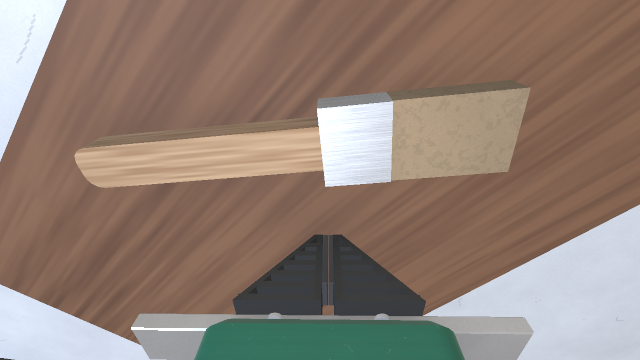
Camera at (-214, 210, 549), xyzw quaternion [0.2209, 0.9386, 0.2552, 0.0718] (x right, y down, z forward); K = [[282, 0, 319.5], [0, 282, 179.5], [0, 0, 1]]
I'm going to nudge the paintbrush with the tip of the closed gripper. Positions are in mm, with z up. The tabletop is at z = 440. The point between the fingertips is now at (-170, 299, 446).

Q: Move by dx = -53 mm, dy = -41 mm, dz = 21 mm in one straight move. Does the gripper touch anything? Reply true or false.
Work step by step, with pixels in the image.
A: Path of the gripper's tip: (328, 245) to (420, 154)
Height above the table: 6 mm to 27 mm
Nothing is in the way.
Answer: false
